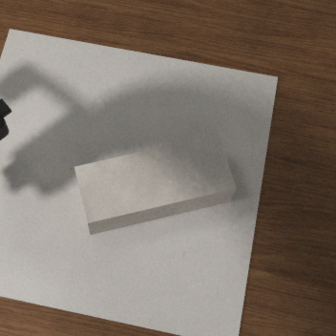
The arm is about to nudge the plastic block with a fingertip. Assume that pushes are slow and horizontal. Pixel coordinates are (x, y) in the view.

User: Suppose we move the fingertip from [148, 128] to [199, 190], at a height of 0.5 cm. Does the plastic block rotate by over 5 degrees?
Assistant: Yes.

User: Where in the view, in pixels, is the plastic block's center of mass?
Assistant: [153, 184]

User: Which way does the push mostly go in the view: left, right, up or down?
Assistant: down
